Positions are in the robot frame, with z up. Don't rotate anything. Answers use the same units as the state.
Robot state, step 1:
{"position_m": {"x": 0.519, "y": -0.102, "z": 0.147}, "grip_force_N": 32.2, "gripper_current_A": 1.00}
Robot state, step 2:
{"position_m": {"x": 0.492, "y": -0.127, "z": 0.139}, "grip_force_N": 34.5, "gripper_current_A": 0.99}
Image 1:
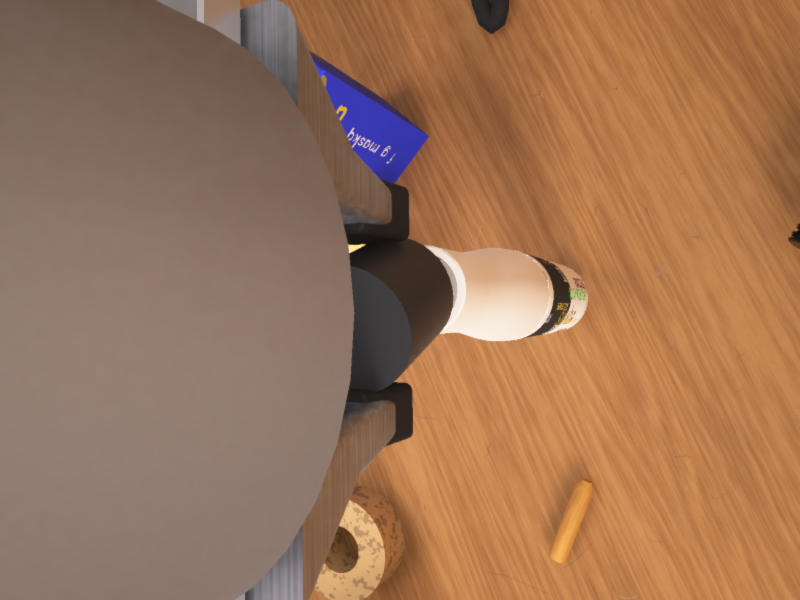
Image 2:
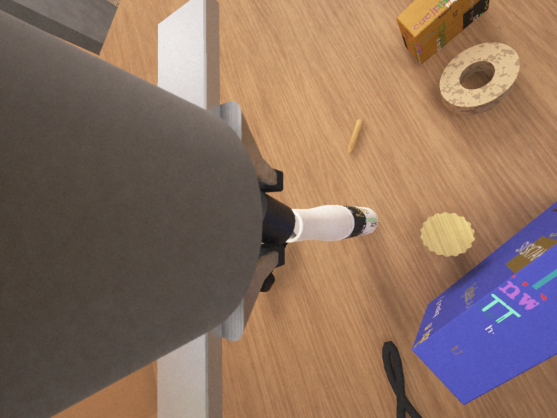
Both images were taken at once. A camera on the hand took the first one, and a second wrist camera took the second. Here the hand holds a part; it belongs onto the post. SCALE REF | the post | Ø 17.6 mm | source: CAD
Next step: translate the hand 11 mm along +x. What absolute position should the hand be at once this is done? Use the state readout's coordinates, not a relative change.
{"x": 0.503, "y": -0.127, "z": 0.139}
